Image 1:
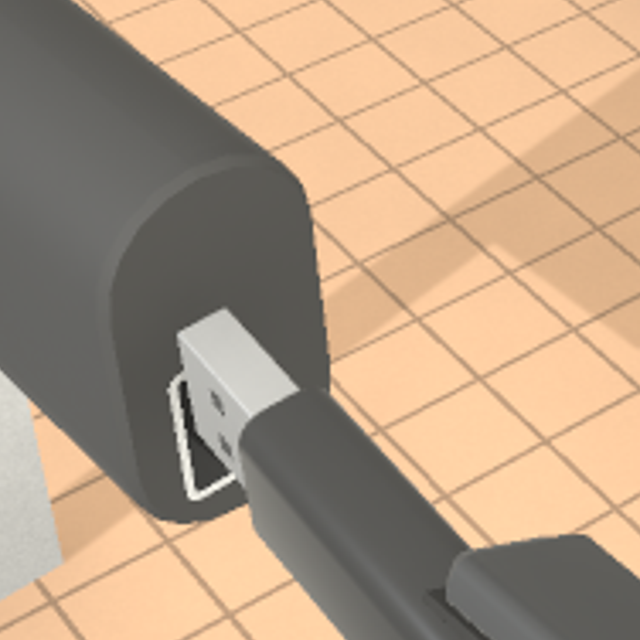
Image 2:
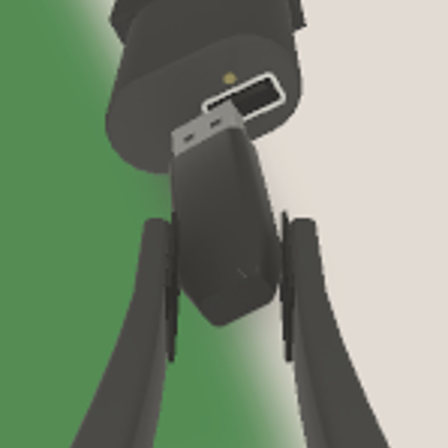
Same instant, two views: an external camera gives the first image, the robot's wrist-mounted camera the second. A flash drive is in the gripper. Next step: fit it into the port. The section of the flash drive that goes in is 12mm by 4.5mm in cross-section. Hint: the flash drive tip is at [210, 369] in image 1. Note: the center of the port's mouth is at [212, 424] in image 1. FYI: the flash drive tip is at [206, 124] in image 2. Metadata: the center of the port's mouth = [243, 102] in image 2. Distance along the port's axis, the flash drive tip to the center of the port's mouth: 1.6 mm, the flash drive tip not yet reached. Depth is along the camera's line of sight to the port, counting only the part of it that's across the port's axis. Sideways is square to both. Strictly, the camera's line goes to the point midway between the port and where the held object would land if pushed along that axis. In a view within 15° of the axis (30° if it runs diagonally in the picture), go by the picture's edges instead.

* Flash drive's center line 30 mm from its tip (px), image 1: [415, 603]
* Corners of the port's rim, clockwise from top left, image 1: [176, 383], [229, 353], [246, 464], [195, 494]
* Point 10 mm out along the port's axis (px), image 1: [281, 487]
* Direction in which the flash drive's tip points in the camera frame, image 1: [-0.65, -0.48, 0.59]
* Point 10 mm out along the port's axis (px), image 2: [244, 128]
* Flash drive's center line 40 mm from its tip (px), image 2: [229, 258]
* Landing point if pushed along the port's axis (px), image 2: [207, 120]
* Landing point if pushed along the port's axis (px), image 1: [199, 359]
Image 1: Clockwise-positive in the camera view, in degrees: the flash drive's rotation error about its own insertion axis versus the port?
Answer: -3.2°
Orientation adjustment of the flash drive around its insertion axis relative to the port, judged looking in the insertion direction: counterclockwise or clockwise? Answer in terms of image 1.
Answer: clockwise
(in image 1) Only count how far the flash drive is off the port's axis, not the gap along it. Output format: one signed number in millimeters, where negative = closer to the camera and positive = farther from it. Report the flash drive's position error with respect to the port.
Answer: -6.7
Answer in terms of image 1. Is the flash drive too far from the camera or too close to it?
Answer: Too close to the camera, by 6.7 mm.
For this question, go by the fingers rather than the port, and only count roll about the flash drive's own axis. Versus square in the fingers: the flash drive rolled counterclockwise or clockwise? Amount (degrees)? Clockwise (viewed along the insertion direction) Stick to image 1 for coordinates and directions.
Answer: Counterclockwise, 30.3°
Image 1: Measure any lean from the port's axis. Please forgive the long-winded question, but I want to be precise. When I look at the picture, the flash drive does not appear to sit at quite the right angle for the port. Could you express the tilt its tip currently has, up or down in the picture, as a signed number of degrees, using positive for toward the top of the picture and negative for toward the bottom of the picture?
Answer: +5.4°
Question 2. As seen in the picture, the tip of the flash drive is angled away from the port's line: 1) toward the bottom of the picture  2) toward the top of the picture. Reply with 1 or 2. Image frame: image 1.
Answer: 2
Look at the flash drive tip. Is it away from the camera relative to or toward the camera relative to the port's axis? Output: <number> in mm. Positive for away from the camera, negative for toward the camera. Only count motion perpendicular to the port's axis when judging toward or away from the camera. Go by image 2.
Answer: 3.6
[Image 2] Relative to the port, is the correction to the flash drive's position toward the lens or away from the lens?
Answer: Toward the lens
